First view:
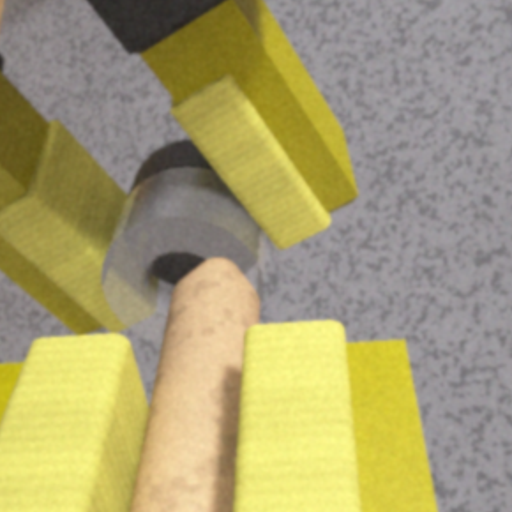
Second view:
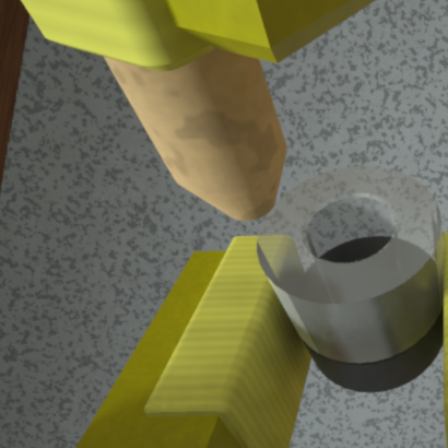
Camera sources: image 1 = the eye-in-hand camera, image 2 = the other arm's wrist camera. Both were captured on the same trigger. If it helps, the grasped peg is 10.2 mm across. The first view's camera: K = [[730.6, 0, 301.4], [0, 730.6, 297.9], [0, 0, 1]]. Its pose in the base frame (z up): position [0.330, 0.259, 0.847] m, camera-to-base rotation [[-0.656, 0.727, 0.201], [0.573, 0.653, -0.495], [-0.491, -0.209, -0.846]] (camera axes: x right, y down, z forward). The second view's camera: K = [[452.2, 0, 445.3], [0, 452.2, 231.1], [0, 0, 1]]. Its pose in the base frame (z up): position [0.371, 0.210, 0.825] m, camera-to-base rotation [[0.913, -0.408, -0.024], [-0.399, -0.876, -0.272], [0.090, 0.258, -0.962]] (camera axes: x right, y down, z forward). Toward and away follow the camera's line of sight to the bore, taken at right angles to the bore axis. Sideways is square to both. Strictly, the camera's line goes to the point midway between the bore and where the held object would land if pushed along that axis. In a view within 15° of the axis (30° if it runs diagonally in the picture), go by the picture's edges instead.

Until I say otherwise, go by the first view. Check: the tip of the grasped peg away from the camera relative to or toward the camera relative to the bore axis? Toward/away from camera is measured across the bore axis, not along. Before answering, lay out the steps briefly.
The first view: tip at [219, 273], bore at [183, 286]
The second view: tip at [251, 204], bore at [350, 225]
Let g be the gap along the axis, d the offset away from the first view's camera, and s the offset to the right in the first view
s ≈ 4.2 mm
In the first view it looks -2.4 mm out along the axis: 0.59 g + 0.81 d - 0.03 s = -2.4
In the second view it looks -9.0 mm across the axis (right is positive): 0.88 d - 0.48 s = -9.0
Solving: g = 7.0 mm, d = -7.9 mm
Answer: toward

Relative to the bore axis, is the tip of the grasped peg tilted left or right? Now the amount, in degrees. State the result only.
left, 1 degree

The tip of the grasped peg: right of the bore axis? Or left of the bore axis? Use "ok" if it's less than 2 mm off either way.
right

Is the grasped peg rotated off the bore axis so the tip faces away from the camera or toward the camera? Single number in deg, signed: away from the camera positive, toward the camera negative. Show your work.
Tip at [219, 273]
30 mm back along its center line: [195, 475]
If it were straight, that would be at [193, 465]
The difference has a component of 9.6 px away from the camera
At about 7.49 px/mm, that's 9.6 / 7.49 = 1.3 mm
Its rear end leans asin(1.3 / 30) = 2° that way, so its tip points toward the camera
Answer: -2
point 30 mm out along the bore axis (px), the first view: [148, 458]
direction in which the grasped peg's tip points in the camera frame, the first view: [-0.02, -0.63, 0.78]
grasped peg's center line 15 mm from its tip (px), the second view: [191, 66]
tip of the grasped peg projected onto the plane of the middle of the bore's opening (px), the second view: [273, 247]
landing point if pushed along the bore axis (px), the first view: [223, 242]

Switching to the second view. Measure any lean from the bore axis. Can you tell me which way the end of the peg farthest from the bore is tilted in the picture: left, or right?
Right

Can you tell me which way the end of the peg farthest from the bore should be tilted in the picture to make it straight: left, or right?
Left
